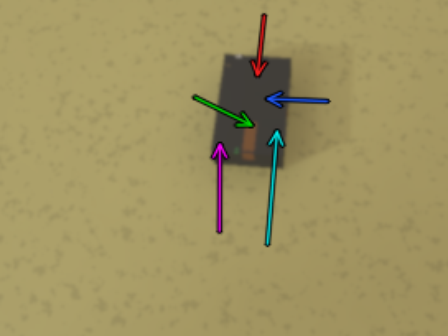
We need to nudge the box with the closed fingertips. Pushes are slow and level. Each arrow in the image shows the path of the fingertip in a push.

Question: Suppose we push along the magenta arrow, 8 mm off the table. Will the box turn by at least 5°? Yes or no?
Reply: Yes
